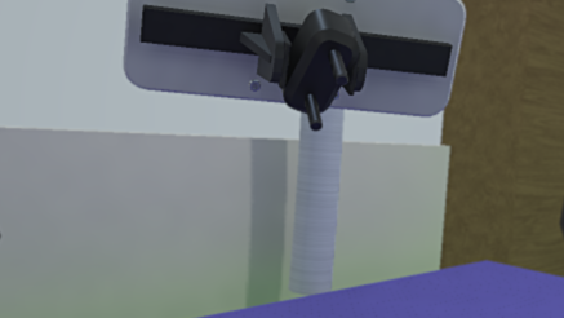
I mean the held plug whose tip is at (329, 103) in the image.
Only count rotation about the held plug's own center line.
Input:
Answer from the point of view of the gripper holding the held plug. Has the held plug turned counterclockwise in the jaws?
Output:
Yes
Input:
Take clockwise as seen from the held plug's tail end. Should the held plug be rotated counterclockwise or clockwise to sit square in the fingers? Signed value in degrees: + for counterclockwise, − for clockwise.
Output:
-16
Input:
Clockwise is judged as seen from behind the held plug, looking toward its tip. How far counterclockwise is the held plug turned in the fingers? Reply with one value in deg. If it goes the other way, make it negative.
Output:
16
